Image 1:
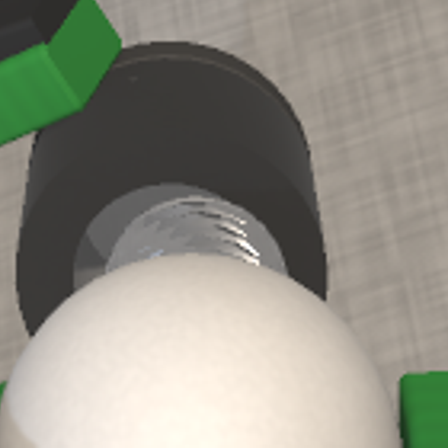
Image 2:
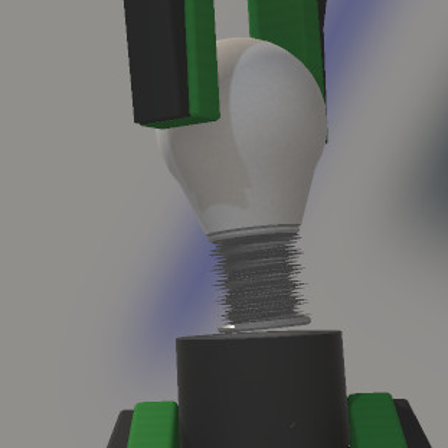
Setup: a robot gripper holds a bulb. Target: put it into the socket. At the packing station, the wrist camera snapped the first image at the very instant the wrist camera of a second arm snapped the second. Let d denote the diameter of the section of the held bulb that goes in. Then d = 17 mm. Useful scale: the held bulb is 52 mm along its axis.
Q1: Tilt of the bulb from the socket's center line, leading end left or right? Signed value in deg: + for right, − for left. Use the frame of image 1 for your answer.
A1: +1
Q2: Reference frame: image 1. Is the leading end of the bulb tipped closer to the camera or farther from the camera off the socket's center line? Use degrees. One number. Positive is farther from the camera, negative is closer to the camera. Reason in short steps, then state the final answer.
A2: If it were straight, the bulb would be seen about 25° from end-on
It's seen about 22° from end-on
Its tail end leans 25 - 22 = 3° closer to the camera, so its leading end points farther from the camera
Final answer: +3
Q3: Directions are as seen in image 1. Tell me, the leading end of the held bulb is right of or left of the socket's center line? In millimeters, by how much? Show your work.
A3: Leading end at (196,280), socket at (171,277)
Gap along the axis ≈ 0.8 mm
Pushed straight in, it lands at (196,276)
Its miss has a component of 25.6 px right
Scale that way ≈ 10.97 px/mm
Offset = 25.6 / 10.97 = 2.3 mm
Final answer: right, 2.3 mm
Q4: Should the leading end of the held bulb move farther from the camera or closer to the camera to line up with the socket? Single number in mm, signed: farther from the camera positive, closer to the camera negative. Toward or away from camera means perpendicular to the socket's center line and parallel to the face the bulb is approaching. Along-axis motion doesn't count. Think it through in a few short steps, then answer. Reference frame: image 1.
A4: Image 1: leading end at (196,280), socket at (171,277)
Image 2: leading end at (264,328), socket at (258,334)
Let g be the gap along the axis, d the offset away from image 1's camera, and s the offset to the right in image 1
s ≈ 2.3 mm
In image 1 it looks 0.3 mm out along the axis: 0.42 g + 0.91 d - 0.01 s = 0.3
In image 2 it looks 0.9 mm out along the axis: 1.0 g - 0.02 d + 0.03 s = 0.9
Solving: g = 0.8 mm, d = 0.0 mm
Final answer: 0.0
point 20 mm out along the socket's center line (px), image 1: (172,383)
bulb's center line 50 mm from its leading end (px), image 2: (232,50)
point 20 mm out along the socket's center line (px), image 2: (251,217)
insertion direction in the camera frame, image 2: [0.05, 0.97, -0.22]
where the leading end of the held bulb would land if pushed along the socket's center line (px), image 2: (265,333)
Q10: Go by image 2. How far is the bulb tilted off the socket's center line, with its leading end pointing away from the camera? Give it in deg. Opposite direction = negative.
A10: -1
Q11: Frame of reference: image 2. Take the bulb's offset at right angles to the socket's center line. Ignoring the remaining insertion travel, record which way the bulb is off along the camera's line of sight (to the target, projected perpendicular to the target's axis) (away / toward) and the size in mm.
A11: Away, 2.0 mm
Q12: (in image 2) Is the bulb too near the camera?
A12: No
